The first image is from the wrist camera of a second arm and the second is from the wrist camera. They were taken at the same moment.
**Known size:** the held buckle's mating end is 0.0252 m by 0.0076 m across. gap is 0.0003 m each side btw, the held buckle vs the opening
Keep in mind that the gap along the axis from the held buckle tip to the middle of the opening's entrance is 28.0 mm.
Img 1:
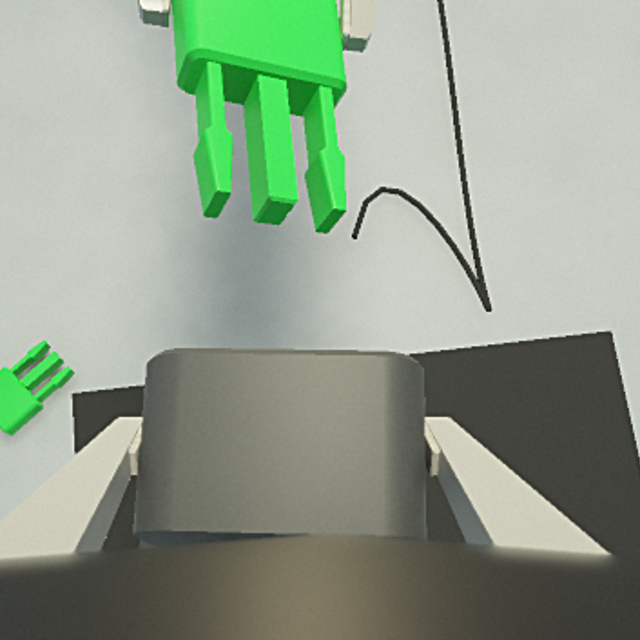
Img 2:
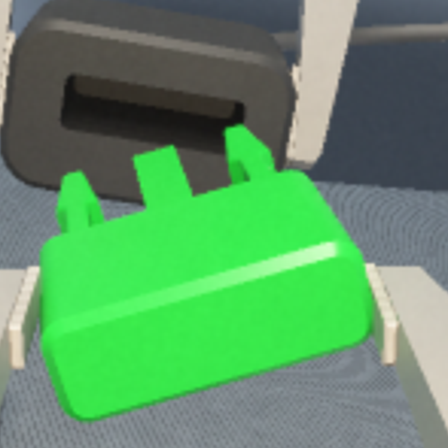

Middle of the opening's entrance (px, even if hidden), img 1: (281, 372)
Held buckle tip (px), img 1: (275, 213)
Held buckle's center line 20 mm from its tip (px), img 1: (265, 109)
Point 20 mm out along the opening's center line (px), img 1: (285, 254)
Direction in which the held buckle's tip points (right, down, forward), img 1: [0.08, 0.96, -0.25]
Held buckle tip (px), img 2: (161, 179)
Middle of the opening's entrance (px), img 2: (152, 115)
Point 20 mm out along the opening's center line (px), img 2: (148, 151)
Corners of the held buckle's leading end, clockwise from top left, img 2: (61, 176), (243, 124), (258, 182), (80, 232)
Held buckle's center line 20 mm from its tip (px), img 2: (178, 234)
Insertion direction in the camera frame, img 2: [0.00, -0.36, 0.93]
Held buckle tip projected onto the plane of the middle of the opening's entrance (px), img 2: (165, 125)
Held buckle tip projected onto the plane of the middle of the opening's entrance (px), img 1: (269, 374)
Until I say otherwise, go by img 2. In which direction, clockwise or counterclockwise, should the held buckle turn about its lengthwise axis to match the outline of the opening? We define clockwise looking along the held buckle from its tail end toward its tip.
Clockwise
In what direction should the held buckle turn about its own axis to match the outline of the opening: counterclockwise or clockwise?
Clockwise
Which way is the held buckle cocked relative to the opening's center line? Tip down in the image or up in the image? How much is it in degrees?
Up, 1 degree
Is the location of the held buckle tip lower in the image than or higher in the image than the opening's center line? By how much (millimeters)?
Lower, 1.4 mm
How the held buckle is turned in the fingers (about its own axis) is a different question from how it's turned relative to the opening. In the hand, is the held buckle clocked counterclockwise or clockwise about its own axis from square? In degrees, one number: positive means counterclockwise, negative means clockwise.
14
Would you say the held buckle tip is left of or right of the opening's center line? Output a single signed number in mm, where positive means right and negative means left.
1.7
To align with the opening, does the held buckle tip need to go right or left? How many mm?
Left, 1.7 mm
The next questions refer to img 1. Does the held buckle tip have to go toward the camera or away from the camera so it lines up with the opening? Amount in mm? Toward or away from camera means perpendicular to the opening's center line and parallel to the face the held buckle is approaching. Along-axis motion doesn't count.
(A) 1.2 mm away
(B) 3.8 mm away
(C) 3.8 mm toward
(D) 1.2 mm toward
D
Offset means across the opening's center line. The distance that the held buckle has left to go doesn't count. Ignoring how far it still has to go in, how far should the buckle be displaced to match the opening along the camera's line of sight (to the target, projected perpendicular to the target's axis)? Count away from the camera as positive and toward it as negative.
-1.2 mm
